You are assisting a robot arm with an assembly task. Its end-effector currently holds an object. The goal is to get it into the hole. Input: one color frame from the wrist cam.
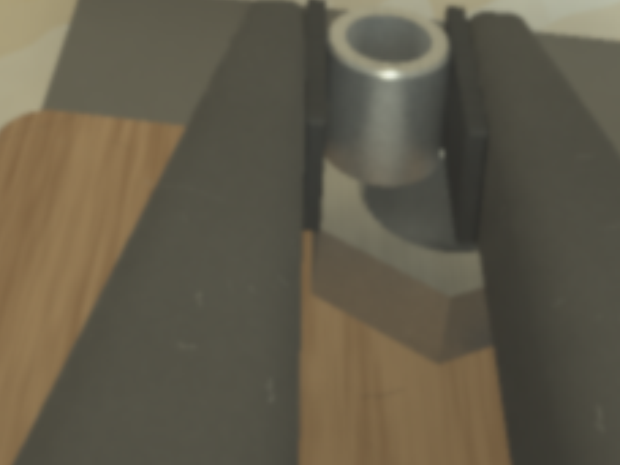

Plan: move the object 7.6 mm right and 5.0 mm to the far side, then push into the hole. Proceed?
No. Swing the object's rear end 3.4° right, pivoting on its leading end. Then make that move, and push it straight in.

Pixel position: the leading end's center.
(380, 145)

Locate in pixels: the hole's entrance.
(437, 195)

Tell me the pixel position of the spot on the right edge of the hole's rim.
(511, 212)

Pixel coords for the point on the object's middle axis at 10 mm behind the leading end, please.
(385, 74)

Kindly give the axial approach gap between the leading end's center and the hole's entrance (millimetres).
9.2 mm

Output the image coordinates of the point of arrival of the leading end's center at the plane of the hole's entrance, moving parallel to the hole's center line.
(370, 207)

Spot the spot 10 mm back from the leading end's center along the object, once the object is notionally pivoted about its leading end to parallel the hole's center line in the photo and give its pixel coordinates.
(390, 75)
